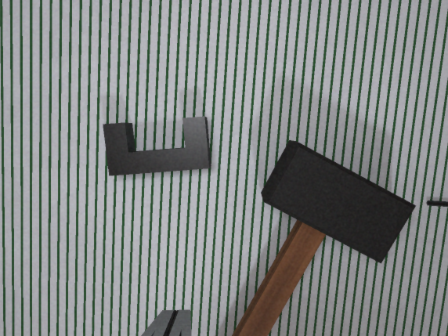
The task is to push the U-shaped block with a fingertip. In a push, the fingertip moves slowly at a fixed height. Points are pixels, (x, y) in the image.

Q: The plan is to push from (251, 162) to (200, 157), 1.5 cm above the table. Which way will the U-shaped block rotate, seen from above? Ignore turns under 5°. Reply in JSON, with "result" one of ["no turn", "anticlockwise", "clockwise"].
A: {"result": "no turn"}
